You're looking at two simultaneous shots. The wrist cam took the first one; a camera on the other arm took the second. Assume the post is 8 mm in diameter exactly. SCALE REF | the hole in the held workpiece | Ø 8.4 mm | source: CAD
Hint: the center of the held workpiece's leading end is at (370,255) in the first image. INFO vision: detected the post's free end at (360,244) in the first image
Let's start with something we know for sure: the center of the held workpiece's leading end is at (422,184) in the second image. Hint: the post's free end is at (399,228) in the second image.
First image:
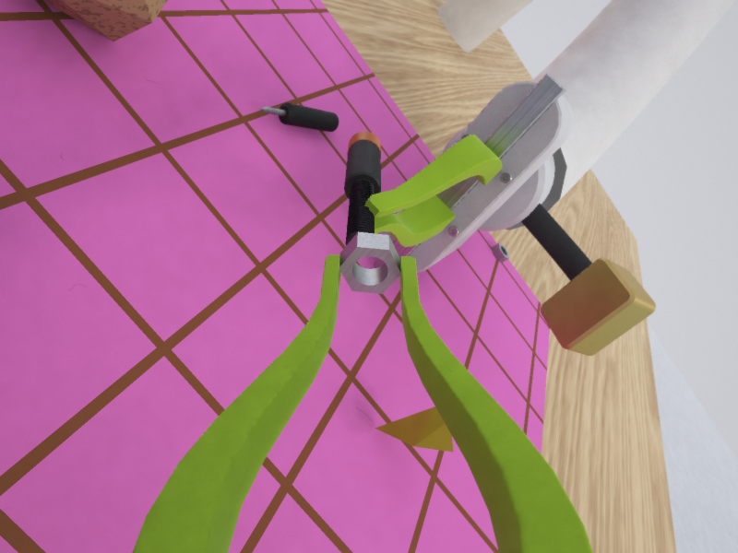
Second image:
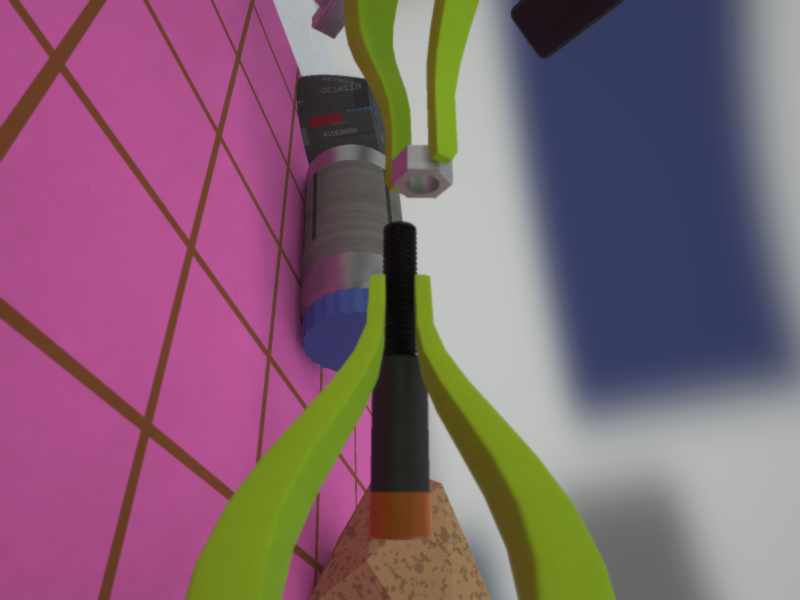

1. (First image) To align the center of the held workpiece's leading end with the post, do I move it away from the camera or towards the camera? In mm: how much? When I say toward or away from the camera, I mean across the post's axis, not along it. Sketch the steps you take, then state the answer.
The first image: leading end at (370,255), post at (360,244)
The second image: leading end at (422,184), post at (399,228)
Let g be the gap along the axis, d the offset away from the first image's camera, and s the offset to the right in the first image
s ≈ 2.7 mm
In the first image it looks 2.6 mm out along the axis: 0.55 g + 0.84 d - 0.02 s = 2.6
In the second image it looks 10.4 mm out along the axis: 0.89 g + 0.26 d + 0.38 s = 10.4
Solving: g = 11.9 mm, d = -4.6 mm
Answer: away, 4.6 mm
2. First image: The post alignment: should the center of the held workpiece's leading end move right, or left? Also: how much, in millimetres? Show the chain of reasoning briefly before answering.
Leading end at (370,255), post at (360,244)
Gap along the axis ≈ 11.9 mm
Pushed straight on, it lands at (370,229)
Its miss has a component of 10.3 px right
Scale that way ≈ 3.76 px/mm
Offset = 10.3 / 3.76 = 2.7 mm
Answer: left, 2.7 mm
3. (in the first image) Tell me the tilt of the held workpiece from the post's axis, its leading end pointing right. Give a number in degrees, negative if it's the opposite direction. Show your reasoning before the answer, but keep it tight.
Leading end at (370,255)
10 mm back along its center line: (370,279)
If it were straight, that would be at (369,279)
The difference has a component of 0.1 px right
At about 4.36 px/mm, that's 0.1 / 4.36 = 0.0 mm
Its back end leans asin(0.0 / 10) = 0° that way
Answer: 0
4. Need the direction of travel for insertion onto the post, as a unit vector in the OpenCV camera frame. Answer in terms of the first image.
[0.01, -0.60, 0.80]
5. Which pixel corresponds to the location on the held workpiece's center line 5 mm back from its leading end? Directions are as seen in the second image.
(422,167)
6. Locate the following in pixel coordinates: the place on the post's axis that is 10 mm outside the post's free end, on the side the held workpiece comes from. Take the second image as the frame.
(399,191)
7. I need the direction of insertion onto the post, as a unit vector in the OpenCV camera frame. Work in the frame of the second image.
[0.00, 0.94, -0.35]
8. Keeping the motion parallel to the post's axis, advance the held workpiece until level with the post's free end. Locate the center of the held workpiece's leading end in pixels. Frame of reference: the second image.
(423,229)
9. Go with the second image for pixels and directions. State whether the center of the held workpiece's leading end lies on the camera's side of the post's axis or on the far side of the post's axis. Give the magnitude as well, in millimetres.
far side, 0.5 mm
